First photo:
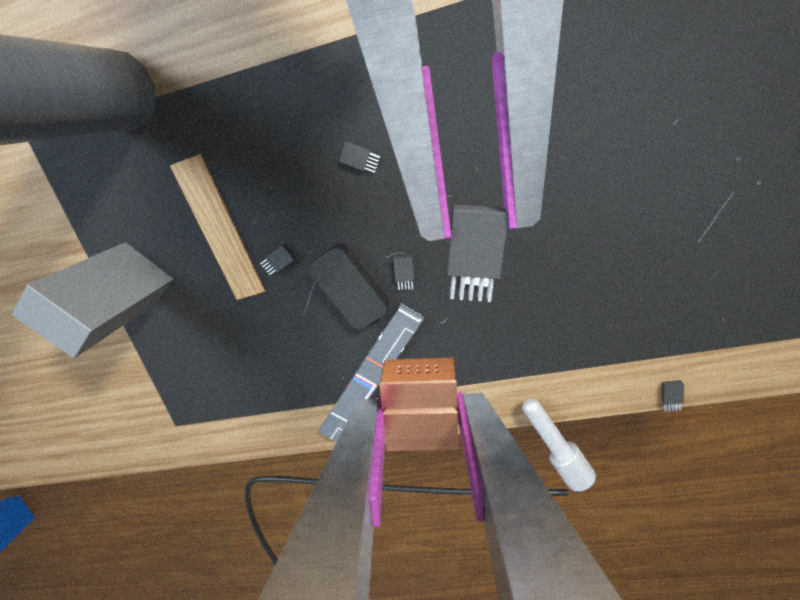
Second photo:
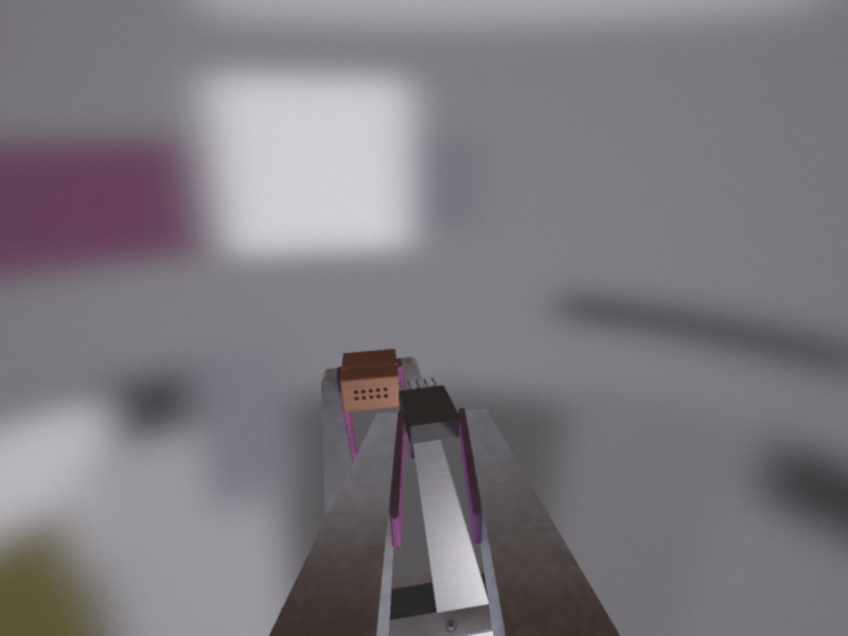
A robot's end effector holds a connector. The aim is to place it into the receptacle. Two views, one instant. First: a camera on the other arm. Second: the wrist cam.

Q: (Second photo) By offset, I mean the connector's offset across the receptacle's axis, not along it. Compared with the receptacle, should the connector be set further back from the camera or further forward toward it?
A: Further back
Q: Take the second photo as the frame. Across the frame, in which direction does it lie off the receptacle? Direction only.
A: right
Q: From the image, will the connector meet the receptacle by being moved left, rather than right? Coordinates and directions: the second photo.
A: Yes
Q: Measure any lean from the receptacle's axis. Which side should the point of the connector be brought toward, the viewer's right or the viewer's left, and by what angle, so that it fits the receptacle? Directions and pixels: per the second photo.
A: The viewer's right, 7°
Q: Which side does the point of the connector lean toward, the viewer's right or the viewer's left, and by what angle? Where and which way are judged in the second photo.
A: The viewer's left, 7°
